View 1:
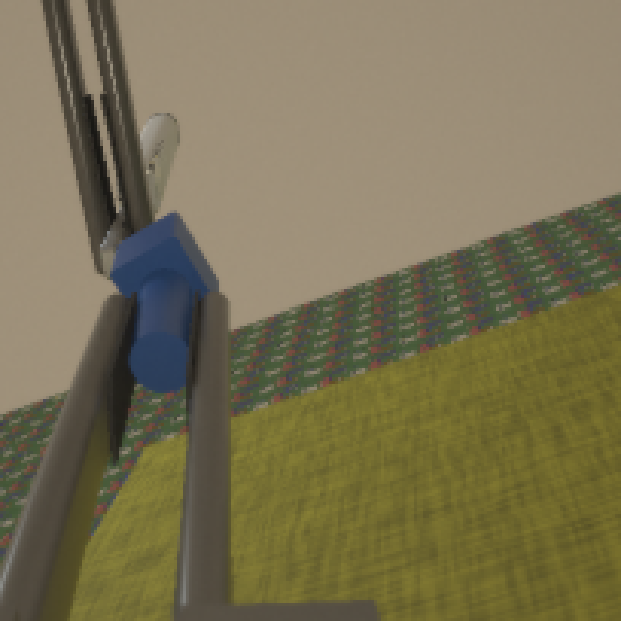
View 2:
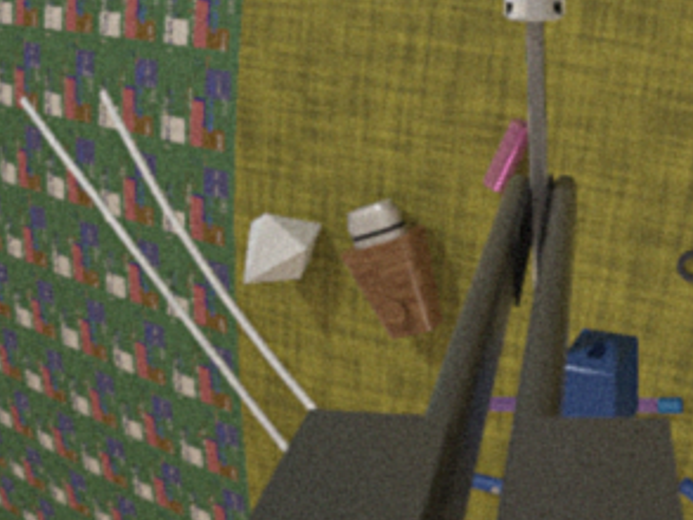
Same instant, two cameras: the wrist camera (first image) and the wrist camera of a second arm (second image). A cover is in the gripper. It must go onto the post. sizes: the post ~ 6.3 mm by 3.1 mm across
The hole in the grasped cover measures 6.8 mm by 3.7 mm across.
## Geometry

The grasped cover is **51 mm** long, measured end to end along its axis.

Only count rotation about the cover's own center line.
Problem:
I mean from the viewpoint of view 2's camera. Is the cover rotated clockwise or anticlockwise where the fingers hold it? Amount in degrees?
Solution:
28° clockwise
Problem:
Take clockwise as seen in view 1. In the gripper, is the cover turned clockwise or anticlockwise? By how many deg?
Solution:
28° anticlockwise
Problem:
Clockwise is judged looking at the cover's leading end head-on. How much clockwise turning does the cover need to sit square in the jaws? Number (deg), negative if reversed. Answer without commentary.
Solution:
-28
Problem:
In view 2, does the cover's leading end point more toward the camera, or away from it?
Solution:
Toward
